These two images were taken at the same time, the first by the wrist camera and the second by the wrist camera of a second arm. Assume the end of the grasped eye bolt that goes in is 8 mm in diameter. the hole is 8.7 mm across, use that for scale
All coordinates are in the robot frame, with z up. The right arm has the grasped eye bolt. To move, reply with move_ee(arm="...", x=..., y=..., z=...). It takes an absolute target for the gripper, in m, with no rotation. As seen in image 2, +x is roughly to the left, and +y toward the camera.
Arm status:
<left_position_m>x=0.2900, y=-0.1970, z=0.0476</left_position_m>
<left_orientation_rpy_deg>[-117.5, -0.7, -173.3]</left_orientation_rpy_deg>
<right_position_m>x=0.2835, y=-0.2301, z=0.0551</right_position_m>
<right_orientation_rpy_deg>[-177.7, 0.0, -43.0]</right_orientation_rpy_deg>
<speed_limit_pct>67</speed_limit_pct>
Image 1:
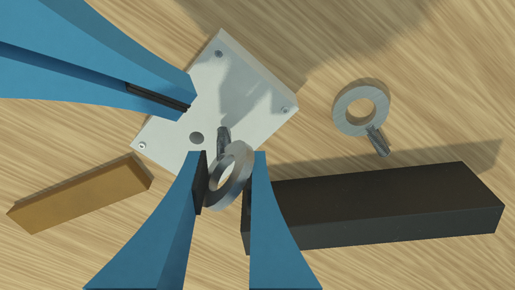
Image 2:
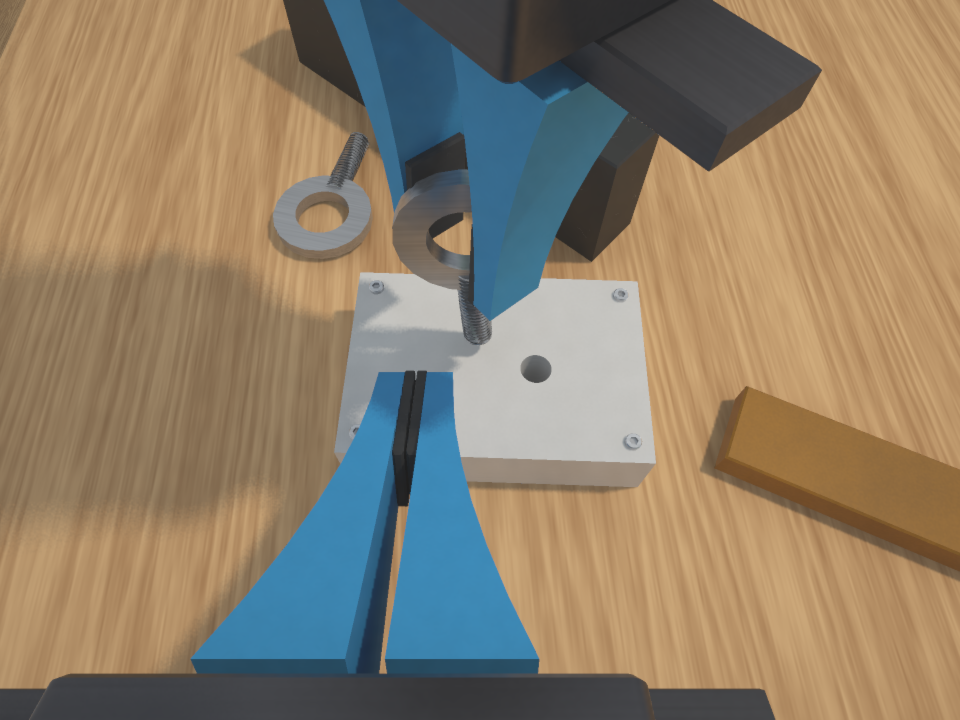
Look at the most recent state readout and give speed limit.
67%
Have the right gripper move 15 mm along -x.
move_ee(arm="right", x=0.2685, y=-0.2301, z=0.0551)
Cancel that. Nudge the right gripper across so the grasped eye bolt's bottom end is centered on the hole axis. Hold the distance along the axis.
move_ee(arm="right", x=0.2667, y=-0.2243, z=0.0551)
